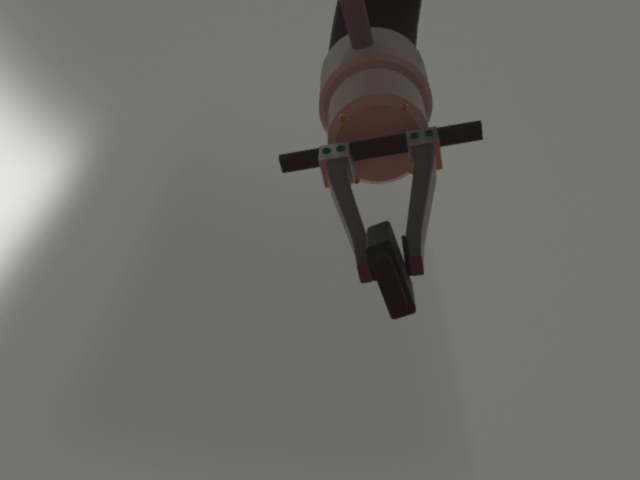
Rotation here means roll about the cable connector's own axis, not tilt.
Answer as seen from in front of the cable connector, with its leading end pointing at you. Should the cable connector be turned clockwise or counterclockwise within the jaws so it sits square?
Clockwise
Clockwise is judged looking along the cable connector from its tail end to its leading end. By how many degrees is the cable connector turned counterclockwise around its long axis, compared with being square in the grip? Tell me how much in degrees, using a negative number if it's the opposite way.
-11
